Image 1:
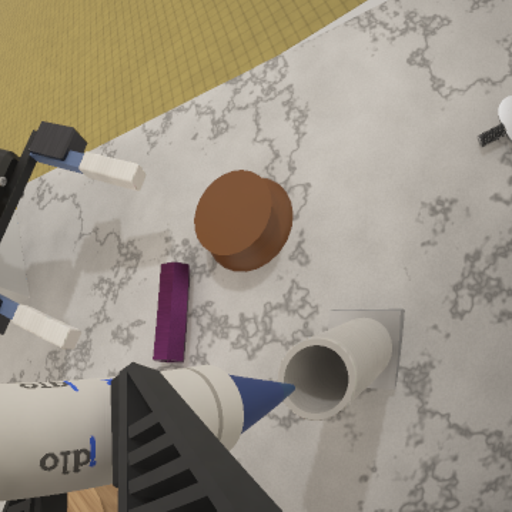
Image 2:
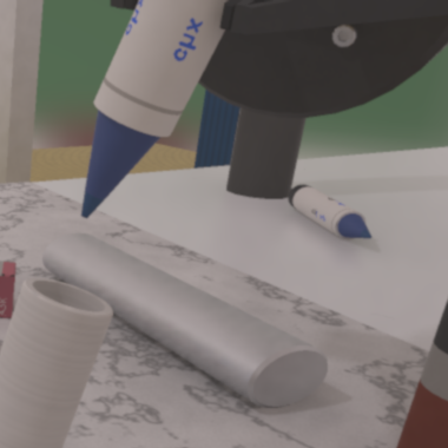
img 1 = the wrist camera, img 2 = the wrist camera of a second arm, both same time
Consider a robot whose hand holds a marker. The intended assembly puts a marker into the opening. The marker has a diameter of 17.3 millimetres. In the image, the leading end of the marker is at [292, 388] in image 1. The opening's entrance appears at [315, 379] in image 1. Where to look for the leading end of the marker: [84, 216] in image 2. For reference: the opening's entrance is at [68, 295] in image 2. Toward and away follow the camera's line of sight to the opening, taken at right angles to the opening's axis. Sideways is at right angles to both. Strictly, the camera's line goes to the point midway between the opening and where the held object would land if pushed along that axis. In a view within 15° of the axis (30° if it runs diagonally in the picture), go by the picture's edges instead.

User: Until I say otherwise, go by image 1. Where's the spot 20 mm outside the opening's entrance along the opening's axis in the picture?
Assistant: [283, 399]

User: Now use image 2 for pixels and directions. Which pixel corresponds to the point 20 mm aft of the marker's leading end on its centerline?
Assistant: [123, 136]

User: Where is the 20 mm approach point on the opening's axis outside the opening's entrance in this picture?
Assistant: [97, 214]

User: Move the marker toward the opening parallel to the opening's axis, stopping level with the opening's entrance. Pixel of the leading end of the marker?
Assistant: [58, 291]

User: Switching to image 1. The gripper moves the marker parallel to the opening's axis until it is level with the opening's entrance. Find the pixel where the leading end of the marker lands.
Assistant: [320, 371]

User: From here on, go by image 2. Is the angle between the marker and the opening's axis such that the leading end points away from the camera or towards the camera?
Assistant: away

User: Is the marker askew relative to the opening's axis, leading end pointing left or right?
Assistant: left

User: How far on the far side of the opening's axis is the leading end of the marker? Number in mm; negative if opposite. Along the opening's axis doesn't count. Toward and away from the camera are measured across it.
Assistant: 0.2

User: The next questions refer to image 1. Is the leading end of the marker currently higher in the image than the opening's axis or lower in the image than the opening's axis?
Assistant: higher

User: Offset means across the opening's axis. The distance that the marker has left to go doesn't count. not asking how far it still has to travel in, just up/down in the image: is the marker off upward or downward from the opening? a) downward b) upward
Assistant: b
